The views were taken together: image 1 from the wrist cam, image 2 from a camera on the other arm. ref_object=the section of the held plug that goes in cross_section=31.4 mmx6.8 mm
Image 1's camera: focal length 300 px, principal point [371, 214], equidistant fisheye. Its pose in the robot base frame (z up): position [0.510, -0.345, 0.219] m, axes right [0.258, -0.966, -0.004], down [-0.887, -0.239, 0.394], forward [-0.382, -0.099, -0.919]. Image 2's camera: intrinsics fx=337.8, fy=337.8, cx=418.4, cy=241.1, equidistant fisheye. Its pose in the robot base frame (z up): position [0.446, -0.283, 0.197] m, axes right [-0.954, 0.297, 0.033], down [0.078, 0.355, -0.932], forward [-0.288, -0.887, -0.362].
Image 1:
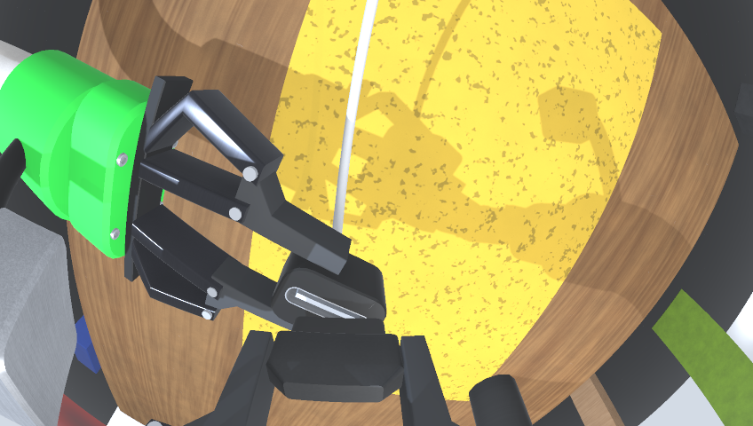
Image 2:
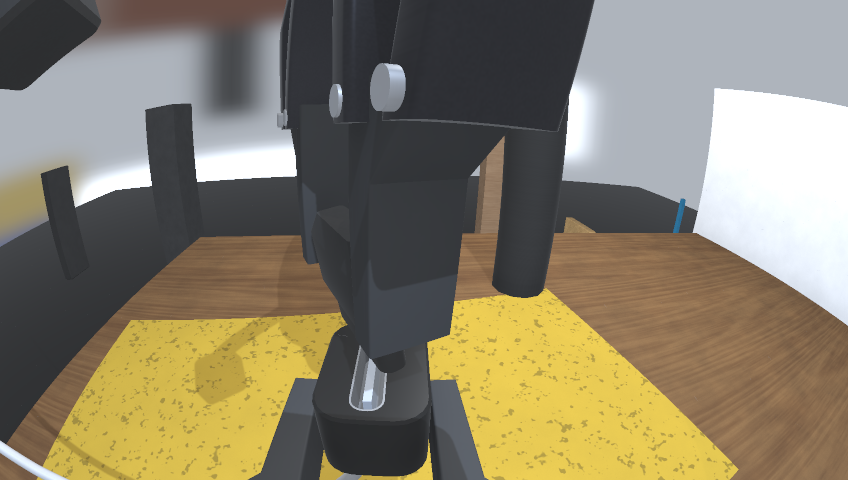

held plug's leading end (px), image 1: [339, 325]
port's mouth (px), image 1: [327, 310]
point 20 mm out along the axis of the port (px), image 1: [322, 352]
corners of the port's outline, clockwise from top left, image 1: [291, 285], [370, 319], [360, 331], [283, 298]
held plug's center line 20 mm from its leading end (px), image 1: [335, 364]
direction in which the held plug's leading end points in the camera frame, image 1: [-0.04, -0.26, 0.96]
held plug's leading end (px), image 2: [370, 336]
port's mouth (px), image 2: [371, 364]
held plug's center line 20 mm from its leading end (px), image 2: [354, 268]
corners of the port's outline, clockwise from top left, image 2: [364, 330], [388, 331], [381, 410], [349, 408]
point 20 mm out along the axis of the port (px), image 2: [368, 296]
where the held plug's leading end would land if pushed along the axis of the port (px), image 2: [371, 353]
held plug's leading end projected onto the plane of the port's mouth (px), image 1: [339, 314]
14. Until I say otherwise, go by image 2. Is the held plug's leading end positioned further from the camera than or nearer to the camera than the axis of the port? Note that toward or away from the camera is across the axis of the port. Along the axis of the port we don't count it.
further
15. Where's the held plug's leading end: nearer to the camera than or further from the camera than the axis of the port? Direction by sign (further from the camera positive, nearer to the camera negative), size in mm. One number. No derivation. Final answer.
5
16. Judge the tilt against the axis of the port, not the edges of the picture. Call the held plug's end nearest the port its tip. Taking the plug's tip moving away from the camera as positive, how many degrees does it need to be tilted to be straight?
-3°
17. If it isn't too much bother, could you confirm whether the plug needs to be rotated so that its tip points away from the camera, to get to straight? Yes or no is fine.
No
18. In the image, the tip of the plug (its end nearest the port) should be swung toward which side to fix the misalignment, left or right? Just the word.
left
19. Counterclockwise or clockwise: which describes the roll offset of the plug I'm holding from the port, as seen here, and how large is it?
Counterclockwise, 29°.
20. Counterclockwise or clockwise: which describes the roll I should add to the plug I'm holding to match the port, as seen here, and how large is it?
Clockwise, 29°.
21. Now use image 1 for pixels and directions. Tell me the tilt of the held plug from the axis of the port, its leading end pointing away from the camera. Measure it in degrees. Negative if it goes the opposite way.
9
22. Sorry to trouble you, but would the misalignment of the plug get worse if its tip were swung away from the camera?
Yes
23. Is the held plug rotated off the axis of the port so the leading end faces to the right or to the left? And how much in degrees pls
right, 1°
